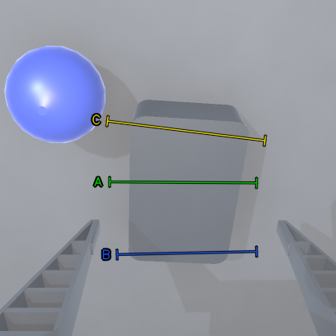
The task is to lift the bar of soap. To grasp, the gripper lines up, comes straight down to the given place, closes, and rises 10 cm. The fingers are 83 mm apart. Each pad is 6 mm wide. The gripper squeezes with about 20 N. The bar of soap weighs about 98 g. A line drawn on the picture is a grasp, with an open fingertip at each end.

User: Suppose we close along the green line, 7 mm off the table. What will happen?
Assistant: It's held firmly, and lifts cleanly.
